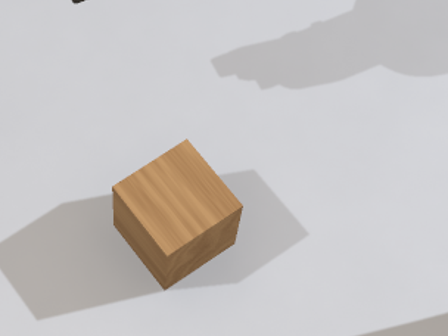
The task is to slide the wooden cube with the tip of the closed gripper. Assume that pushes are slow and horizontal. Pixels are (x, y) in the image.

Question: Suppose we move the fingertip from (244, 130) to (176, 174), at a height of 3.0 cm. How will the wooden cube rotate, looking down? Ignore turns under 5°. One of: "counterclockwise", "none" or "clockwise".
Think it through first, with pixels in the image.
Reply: In the image, it goes mostly left.
The center of mass is at (175, 216). Projected to the push's height, it's at (176, 209).
The push's line passes above the center of mass.
Pushing left, above the center of mass, turns it counterclockwise.
Answer: counterclockwise
